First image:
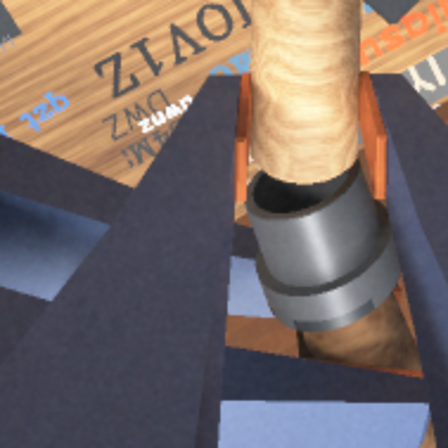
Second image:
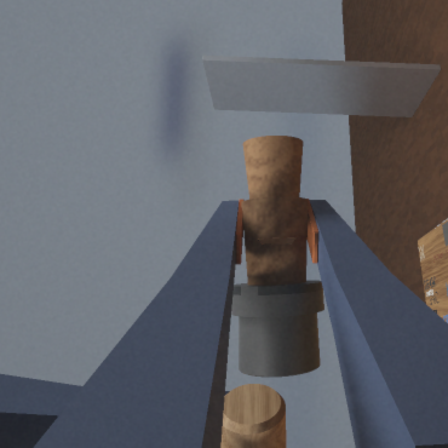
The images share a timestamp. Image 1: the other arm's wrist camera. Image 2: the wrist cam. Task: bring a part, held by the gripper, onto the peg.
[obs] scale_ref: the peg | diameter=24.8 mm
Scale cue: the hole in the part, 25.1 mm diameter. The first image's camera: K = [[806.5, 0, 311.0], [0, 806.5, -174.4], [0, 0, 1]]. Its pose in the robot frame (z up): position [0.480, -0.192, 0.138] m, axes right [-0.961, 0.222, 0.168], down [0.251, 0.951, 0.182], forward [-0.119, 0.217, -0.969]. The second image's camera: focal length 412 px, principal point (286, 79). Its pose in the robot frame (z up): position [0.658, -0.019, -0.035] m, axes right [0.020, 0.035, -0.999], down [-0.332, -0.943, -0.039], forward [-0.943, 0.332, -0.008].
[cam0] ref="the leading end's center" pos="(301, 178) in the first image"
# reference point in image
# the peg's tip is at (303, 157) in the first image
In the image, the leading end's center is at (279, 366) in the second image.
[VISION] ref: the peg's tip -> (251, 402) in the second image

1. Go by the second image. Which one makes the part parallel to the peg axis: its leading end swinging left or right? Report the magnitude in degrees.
left, 1°

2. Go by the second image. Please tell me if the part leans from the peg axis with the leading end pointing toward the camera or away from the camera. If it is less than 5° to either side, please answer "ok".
toward

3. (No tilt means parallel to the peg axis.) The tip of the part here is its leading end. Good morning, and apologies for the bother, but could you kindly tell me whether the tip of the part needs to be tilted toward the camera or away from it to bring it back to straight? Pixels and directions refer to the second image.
Away

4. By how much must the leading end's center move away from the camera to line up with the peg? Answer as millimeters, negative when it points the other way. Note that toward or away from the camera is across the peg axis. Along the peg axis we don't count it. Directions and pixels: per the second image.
-0.9

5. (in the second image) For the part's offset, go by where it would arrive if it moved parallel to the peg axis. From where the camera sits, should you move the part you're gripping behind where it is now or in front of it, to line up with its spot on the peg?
In front
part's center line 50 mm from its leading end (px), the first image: (361, 349)
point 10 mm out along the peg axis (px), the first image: (303, 197)
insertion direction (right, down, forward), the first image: [0.02, -0.99, -0.14]
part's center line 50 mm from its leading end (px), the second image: (275, 222)
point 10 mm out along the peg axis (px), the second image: (251, 373)
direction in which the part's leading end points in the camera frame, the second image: [0.04, 0.92, -0.40]
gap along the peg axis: 11.5 mm
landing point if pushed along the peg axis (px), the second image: (279, 399)
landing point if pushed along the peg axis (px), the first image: (302, 134)
